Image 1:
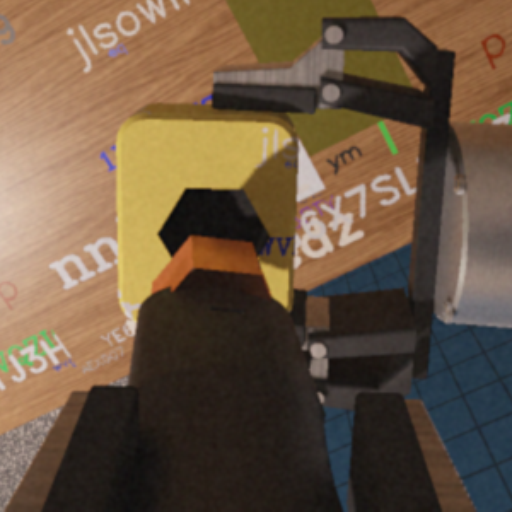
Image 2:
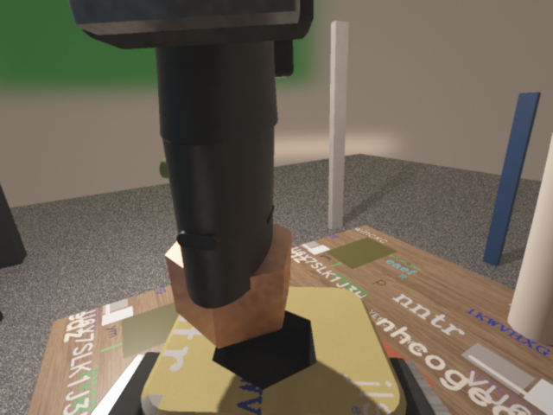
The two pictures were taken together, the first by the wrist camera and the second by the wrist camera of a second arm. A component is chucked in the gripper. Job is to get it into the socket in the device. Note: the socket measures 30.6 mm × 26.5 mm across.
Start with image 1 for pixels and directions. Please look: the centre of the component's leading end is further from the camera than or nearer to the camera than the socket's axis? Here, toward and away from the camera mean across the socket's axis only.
Further

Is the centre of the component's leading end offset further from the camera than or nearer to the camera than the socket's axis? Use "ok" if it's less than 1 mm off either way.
Further

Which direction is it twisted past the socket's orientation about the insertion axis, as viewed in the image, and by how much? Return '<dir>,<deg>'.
clockwise,9

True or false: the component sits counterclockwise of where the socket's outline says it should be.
False.

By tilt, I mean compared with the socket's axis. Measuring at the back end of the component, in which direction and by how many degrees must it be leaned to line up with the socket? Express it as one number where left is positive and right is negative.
+8°

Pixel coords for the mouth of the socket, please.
[213, 235]

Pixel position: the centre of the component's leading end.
[212, 285]

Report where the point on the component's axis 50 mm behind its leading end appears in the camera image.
[230, 437]

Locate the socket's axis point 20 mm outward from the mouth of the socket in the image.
[207, 270]

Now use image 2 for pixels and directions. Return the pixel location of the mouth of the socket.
[265, 338]

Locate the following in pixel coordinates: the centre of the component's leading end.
[237, 300]

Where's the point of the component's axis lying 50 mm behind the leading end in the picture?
[224, 94]

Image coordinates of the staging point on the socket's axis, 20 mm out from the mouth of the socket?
[266, 276]

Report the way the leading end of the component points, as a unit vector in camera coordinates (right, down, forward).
[-0.02, 0.89, 0.45]

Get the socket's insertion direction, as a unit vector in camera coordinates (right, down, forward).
[-0.02, 0.94, 0.33]

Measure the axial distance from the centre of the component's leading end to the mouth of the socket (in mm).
13.1 mm

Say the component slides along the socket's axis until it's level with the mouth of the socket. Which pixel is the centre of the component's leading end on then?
[238, 340]

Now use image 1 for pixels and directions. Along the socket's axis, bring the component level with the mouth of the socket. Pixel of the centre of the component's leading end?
[216, 261]
